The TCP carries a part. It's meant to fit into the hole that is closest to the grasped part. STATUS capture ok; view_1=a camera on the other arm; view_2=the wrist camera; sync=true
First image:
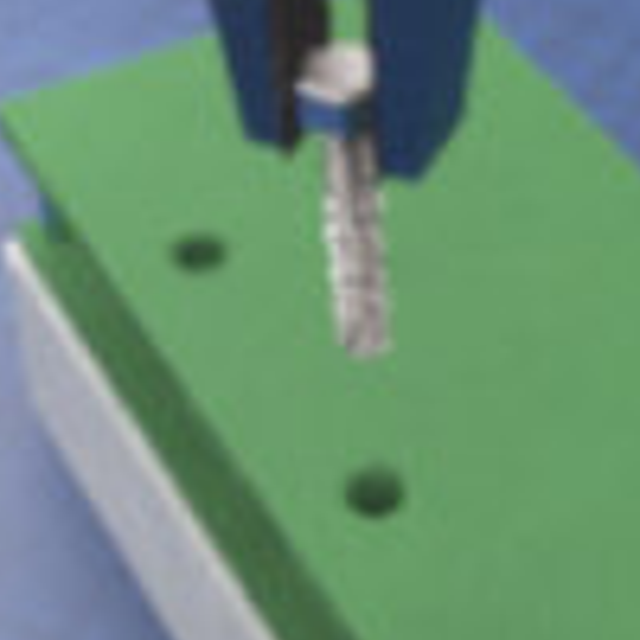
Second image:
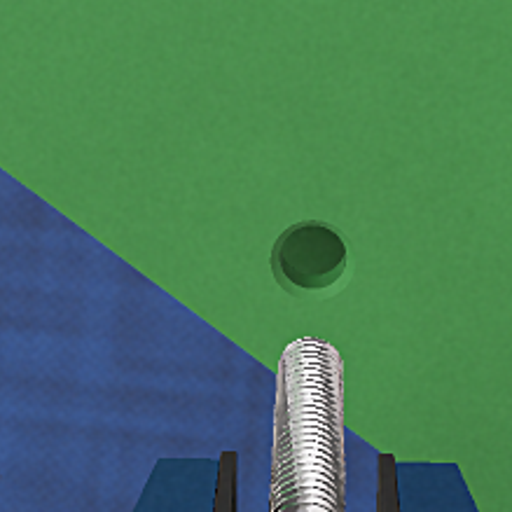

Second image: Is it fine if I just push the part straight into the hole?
Yes. It's lined up and straight, so push it straight in.
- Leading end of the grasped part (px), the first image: [364, 341]
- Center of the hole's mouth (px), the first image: [375, 491]
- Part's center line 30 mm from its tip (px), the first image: [348, 138]
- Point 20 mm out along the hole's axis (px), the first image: [366, 372]
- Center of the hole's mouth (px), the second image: [313, 260]
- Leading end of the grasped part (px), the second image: [310, 365]
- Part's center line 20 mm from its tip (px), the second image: [307, 482]
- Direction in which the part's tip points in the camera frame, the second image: [0.02, -0.18, 0.98]
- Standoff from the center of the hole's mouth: 24.9 mm
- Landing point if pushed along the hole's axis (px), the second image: [313, 260]
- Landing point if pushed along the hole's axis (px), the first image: [375, 490]
